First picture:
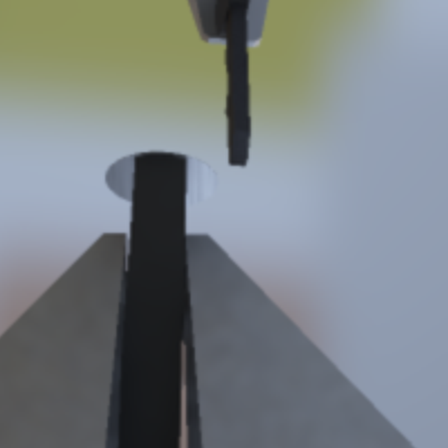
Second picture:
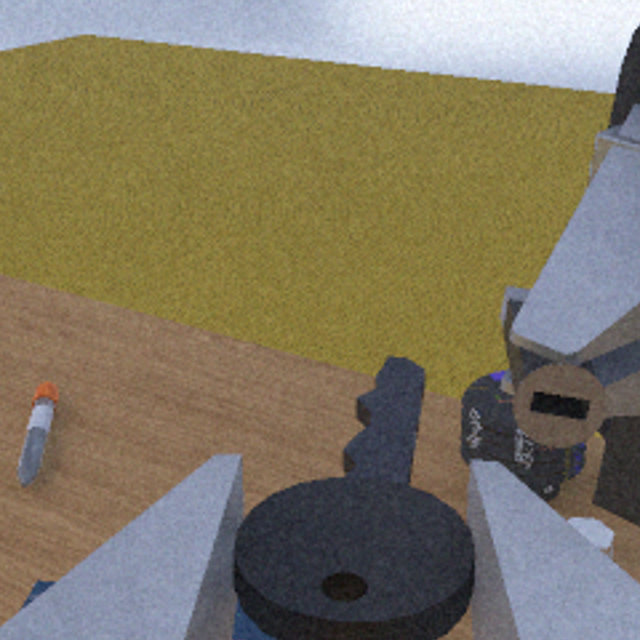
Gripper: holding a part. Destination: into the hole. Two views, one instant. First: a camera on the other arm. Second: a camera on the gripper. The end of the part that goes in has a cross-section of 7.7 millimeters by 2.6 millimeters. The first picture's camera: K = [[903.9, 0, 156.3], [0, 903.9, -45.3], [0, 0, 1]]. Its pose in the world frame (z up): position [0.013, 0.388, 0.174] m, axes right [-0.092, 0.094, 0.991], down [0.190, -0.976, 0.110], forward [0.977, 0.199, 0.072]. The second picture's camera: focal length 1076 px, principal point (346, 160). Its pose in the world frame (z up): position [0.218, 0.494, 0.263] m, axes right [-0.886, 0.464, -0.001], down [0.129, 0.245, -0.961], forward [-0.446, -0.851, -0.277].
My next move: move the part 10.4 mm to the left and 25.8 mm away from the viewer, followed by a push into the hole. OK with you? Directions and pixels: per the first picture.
Not yet. That move goes the wrong way. Swing the part's rear end 4.6° toward the viewer, pivoting on its tip. Twist it 7.6° clockwise, as seen from its rear end. Shift the part 10.4 mm to the left and 25.8 mm toward the viewer. Then push it straight in.
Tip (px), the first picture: (238, 161)
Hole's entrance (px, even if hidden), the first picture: (161, 181)
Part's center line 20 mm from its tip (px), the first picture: (236, 62)
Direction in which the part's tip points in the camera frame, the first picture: [-0.05, 0.68, -0.73]
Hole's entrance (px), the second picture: (560, 405)
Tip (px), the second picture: (397, 366)
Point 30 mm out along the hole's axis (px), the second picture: (592, 527)
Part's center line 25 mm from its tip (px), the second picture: (374, 468)
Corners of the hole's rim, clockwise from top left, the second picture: (533, 390), (590, 400), (586, 420), (529, 411)
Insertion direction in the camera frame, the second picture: [0.06, -0.27, 0.96]
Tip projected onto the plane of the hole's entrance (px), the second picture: (399, 310)
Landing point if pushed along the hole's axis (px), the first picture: (240, 273)
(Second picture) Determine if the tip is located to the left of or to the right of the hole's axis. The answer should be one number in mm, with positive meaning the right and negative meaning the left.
-21.4
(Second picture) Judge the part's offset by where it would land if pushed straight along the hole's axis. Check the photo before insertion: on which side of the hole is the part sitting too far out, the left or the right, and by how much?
The left, 21.4 mm
